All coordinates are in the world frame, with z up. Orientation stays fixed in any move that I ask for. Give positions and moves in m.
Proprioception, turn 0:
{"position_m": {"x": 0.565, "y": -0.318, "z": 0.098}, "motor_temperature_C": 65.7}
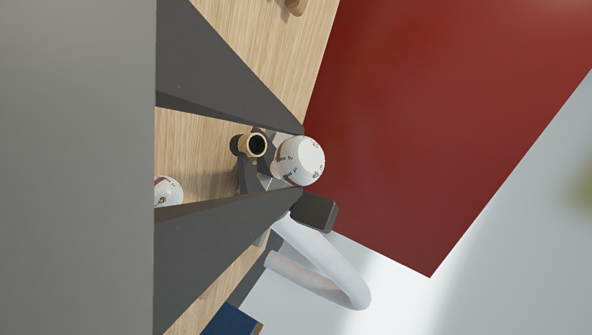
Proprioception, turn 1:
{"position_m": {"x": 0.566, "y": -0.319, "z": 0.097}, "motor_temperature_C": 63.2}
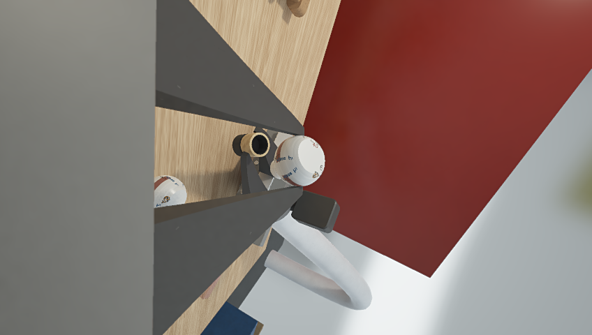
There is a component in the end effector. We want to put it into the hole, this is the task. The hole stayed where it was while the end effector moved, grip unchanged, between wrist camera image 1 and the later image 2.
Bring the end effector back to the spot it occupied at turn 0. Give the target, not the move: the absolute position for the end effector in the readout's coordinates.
{"x": 0.565, "y": -0.318, "z": 0.098}

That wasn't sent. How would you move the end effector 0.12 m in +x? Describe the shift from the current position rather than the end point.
{"x": 0.120, "y": 0.000, "z": 0.000}
